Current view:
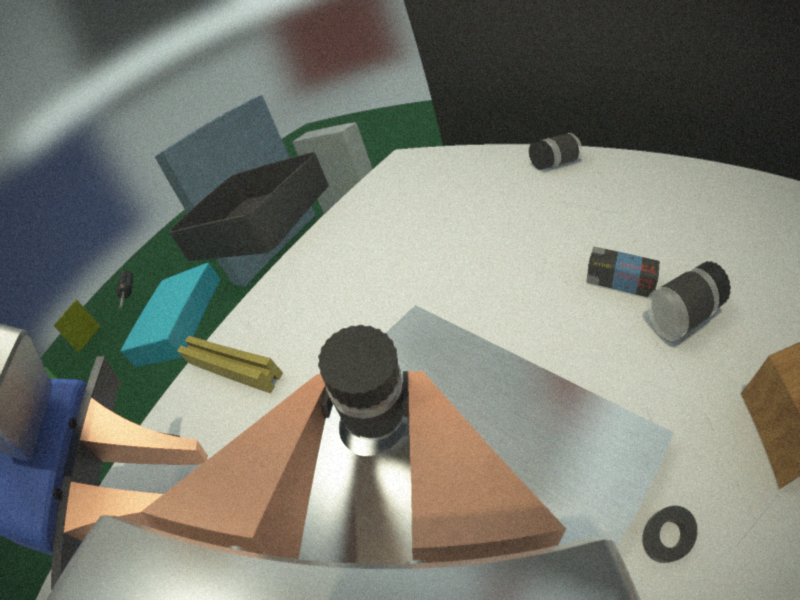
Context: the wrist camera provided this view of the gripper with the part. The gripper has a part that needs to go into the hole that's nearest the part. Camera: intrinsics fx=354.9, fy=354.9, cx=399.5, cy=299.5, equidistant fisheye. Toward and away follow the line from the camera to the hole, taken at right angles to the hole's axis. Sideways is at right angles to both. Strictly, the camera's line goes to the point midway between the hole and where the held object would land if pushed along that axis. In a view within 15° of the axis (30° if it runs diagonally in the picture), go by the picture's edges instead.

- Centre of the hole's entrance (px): (372, 422)
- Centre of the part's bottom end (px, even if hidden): (373, 412)
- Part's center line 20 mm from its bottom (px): (367, 393)
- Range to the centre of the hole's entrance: 16.1 cm
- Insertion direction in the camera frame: [0.27, 0.71, 0.66]
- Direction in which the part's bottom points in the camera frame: [0.05, 0.64, 0.76]
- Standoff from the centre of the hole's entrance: 5.1 mm
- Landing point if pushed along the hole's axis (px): (376, 417)
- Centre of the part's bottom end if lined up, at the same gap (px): (368, 416)
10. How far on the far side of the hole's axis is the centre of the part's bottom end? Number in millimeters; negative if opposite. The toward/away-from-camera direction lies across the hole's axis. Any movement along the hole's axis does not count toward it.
+0.5
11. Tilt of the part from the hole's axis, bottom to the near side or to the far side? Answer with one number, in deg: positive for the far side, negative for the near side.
+12.9
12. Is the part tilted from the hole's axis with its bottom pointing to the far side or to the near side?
Far side
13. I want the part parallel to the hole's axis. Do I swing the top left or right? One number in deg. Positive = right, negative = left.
-6.8
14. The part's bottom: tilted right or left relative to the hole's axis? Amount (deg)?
6.8 deg left
